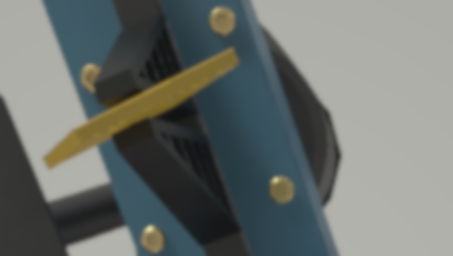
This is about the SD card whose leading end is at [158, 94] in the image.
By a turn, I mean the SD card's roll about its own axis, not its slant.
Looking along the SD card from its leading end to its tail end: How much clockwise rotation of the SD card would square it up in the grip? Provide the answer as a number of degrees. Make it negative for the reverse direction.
8
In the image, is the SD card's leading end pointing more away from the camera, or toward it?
toward
